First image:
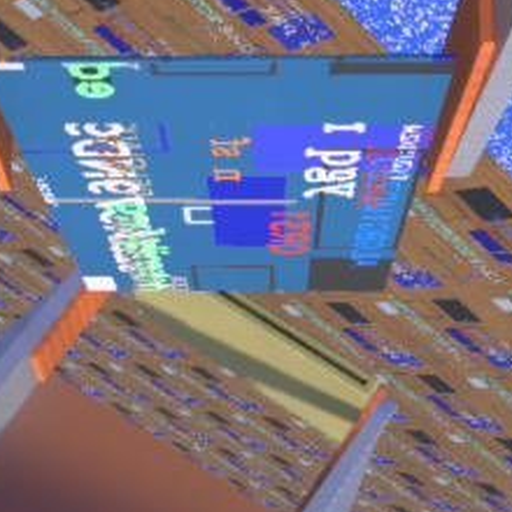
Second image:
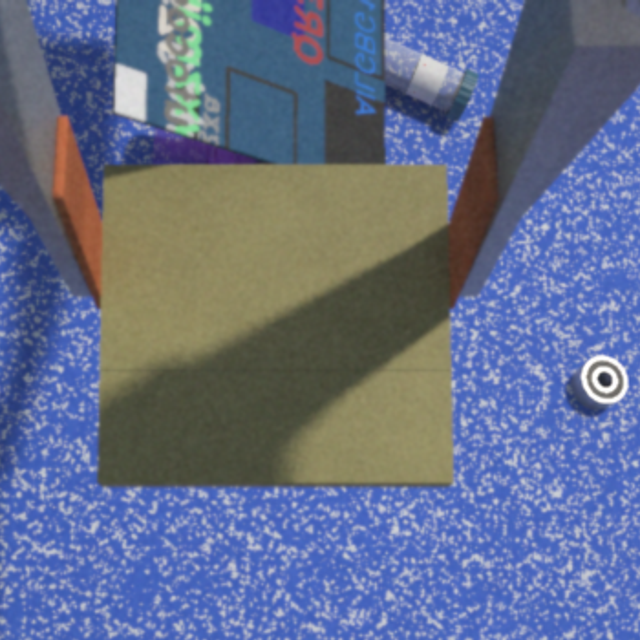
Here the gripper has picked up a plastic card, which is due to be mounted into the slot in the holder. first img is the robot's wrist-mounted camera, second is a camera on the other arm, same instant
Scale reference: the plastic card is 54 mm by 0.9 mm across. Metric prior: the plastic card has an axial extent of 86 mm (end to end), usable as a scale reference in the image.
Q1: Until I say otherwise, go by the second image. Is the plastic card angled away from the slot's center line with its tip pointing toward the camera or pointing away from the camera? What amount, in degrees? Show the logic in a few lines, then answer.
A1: Tip at (260, 160)
20 mm back along its center line: (262, 50)
If it were straight, that would be at (261, 50)
The difference has a component of 0.1 px away from the camera
At about 3.48 px/mm, that's 0.1 / 3.48 = 0.0 mm
Its back end leans asin(0.0 / 20) = 0° that way
Final answer: 0°
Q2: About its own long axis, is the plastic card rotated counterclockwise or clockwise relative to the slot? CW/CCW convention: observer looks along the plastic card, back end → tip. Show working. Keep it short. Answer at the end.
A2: Across its tip, its midline runs from (121, 115) to (378, 197)
Matched to the slot, that would run from (111, 159) to (410, 161)
So it's rolled about 33° counterclockwise
Final answer: Counterclockwise
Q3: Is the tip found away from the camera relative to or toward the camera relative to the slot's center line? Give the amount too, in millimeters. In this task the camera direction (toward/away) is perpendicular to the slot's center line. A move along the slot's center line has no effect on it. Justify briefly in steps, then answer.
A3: The second image: tip at (260, 160), slot at (275, 169)
The first image: tip at (235, 288), slot at (242, 305)
Let g be the gap along the axis, d the offset away from the second image's camera, and s the offset to the right in the second image
s ≈ -2.5 mm
In the second image it looks 1.4 mm out along the axis: 0.89 g - 0.45 d = 1.4
In the first image it looks 3.2 mm out along the axis: 0.29 g + 0.74 d - 0.61 s = 3.2
Solving: g = 2.3 mm, d = 1.4 mm
Final answer: 1.4 mm away
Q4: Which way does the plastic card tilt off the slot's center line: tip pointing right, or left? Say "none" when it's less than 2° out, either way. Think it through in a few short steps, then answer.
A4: Tip at (260, 160)
20 mm back along its center line: (262, 50)
If it were straight, that would be at (261, 50)
The difference has a component of 1.0 px right
At about 5.77 px/mm, that's 1.0 / 5.77 = 0.2 mm
Its back end leans asin(0.2 / 20) = 1° that way, so its tip points left
Final answer: none
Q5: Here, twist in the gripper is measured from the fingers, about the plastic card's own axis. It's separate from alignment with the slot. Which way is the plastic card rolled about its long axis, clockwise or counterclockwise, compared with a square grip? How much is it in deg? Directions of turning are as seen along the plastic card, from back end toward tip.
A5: 1° clockwise
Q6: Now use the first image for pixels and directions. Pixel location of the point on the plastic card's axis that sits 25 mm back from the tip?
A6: (230, 242)
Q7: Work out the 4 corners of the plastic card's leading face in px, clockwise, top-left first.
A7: (97, 285), (376, 287), (376, 291), (96, 290)
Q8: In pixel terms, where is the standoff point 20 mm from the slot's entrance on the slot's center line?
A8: (239, 270)
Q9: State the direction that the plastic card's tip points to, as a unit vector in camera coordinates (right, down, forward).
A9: [0.07, 0.13, 0.99]
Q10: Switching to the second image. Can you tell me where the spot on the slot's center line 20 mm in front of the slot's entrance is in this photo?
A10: (275, 58)
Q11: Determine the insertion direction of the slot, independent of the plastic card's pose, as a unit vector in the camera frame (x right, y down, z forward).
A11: [0.00, 0.99, -0.11]
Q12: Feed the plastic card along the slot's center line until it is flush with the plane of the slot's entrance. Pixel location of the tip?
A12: (260, 172)
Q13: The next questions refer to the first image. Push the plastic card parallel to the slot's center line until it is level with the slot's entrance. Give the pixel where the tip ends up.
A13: (235, 292)
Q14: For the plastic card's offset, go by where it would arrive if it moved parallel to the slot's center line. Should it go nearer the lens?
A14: Yes
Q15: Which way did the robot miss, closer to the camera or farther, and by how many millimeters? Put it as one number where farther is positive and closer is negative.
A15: +2.6 mm
